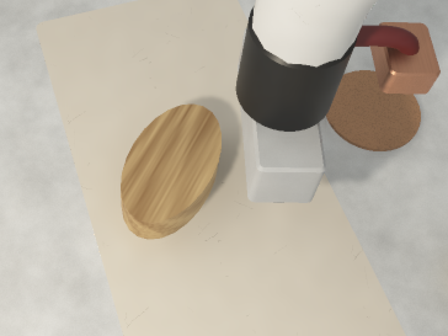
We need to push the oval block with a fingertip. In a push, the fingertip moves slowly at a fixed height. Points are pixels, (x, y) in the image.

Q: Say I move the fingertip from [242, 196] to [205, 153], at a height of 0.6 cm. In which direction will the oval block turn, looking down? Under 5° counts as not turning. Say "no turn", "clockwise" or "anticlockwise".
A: anticlockwise
